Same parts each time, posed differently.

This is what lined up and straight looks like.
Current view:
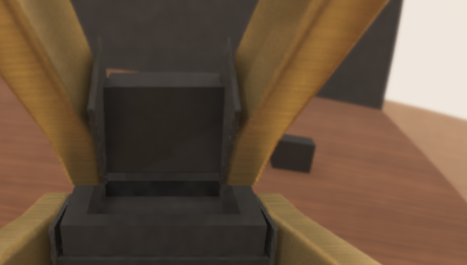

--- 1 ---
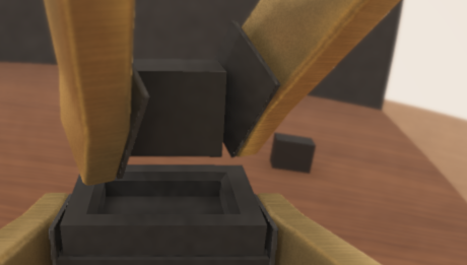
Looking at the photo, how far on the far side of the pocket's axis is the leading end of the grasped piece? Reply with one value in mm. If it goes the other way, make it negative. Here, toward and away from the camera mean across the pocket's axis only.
3

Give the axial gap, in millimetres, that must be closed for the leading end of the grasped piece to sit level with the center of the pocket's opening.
12 mm

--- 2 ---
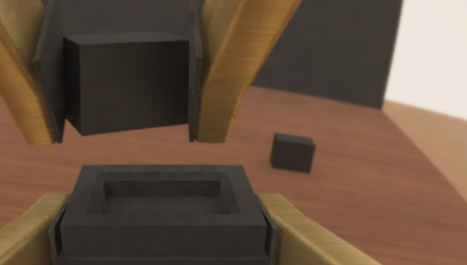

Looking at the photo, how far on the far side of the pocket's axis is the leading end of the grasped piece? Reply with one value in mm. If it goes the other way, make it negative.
3

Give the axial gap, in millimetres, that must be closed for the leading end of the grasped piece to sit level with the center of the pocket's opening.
19 mm

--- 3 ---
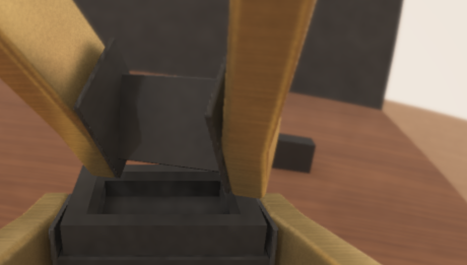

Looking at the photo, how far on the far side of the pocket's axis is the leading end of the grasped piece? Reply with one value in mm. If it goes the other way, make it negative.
-1

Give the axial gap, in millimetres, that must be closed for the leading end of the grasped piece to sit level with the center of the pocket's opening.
9 mm

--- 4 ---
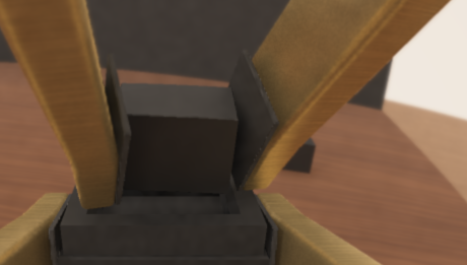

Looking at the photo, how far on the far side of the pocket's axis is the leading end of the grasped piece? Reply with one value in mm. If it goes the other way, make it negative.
0

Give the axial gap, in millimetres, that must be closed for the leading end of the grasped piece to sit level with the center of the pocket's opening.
5 mm

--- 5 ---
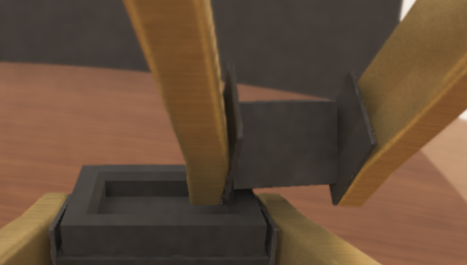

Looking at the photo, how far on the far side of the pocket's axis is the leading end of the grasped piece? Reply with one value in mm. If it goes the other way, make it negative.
5

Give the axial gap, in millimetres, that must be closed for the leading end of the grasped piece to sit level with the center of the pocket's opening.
3 mm

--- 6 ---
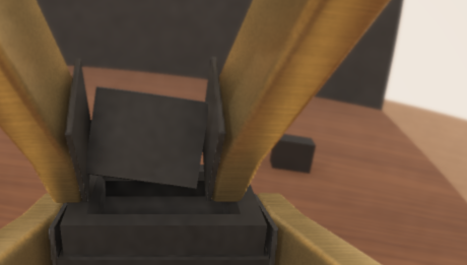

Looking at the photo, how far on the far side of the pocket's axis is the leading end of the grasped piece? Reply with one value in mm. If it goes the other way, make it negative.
0

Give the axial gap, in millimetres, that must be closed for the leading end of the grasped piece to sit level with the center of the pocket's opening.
4 mm

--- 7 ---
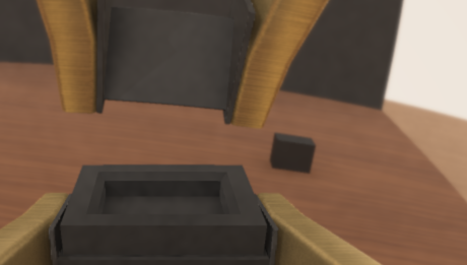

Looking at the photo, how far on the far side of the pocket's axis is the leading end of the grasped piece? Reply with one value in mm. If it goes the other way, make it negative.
-2

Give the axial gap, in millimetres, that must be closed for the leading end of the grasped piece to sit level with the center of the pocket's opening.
24 mm
